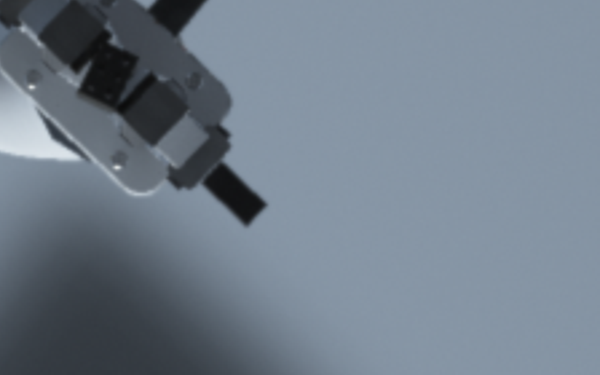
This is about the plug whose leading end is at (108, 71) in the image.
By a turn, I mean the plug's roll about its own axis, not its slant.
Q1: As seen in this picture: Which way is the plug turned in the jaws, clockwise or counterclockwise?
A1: Counterclockwise
